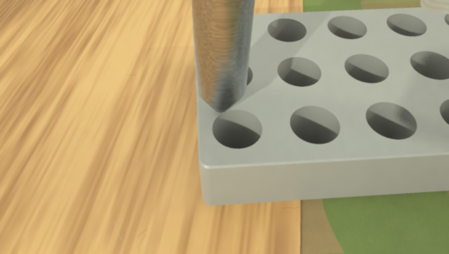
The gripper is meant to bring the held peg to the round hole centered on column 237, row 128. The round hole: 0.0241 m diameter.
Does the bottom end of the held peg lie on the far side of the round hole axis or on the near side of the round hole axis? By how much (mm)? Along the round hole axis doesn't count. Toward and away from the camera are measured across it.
11.7 mm to the far side
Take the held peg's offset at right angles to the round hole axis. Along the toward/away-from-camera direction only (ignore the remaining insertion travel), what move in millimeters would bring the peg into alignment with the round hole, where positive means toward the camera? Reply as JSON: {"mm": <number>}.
{"mm": 11.7}
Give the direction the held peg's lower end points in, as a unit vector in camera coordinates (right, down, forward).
[-0.02, 0.64, 0.77]
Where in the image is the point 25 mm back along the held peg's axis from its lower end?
[221, 69]
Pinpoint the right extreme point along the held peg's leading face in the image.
[227, 107]
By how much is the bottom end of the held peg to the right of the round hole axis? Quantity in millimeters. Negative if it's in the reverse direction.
-8.2
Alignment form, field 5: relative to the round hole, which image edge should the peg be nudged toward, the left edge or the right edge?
Right edge
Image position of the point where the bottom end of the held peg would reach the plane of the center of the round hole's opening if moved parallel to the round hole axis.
[220, 109]
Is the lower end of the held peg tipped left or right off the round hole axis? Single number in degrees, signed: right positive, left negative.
-1
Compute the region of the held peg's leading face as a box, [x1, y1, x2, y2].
[213, 102, 227, 112]
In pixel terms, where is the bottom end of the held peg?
[220, 107]
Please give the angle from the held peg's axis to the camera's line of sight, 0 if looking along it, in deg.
43
